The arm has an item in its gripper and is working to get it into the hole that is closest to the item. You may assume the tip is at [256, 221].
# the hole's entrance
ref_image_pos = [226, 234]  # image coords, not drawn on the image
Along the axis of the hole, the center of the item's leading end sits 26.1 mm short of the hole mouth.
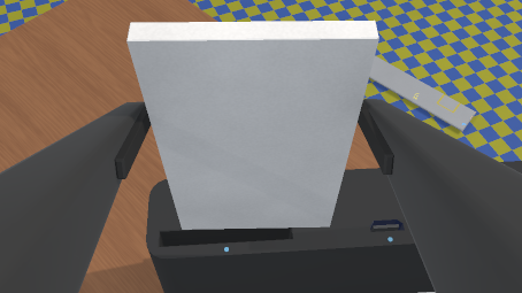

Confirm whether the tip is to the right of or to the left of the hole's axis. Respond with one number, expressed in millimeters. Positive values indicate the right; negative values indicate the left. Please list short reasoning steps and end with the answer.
Tip at [256, 221], hole at [226, 234]
Gap along the axis ≈ 26.1 mm
Pushed straight in, it lands at [255, 249]
Its miss has a component of 28.6 px to the right
Scale that way ≈ 2.4 px/mm
Offset = 28.6 / 2.4 = 11.9 mm
Answer: 11.9

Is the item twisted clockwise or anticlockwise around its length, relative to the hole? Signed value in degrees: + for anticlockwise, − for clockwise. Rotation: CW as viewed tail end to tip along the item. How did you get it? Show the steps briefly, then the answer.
Across its tip, its midline runs from [182, 222] to [328, 220]
Matched to the hole, that would run from [182, 226] to [328, 216]
So it's rolled about 3° clockwise
Answer: -3

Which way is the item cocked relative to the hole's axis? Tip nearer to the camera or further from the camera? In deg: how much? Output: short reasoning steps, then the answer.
Tip at [256, 221]
50 mm back along its center line: [255, 149]
If it were straight, that would be at [258, 145]
The difference has a component of 3.4 px nearer to the camera
At about 2.81 px/mm, that's 3.4 / 2.81 = 1.2 mm
Its tail end leans asin(1.2 / 50) = 1° that way, so its tip points further from the camera
Answer: 1° further

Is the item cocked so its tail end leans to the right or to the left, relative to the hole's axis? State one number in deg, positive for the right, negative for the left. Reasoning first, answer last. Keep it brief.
Tip at [256, 221]
50 mm back along its center line: [255, 149]
If it were straight, that would be at [258, 145]
The difference has a component of 3.7 px to the left
At about 3.38 px/mm, that's 3.7 / 3.38 = 1.1 mm
Its tail end leans asin(1.1 / 50) = 1° that way, so its tip points to the right
Answer: -1

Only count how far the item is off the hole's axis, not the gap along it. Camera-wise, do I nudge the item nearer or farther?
farther

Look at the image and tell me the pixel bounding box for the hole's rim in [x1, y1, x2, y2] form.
[158, 223, 292, 246]

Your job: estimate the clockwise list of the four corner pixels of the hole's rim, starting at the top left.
[159, 231], [290, 223], [292, 238], [158, 246]

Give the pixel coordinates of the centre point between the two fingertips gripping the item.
[254, 107]

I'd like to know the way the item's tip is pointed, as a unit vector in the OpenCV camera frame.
[-0.01, 0.60, 0.80]

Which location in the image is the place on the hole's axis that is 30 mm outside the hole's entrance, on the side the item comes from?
[223, 200]

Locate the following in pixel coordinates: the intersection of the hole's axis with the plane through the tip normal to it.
[224, 205]
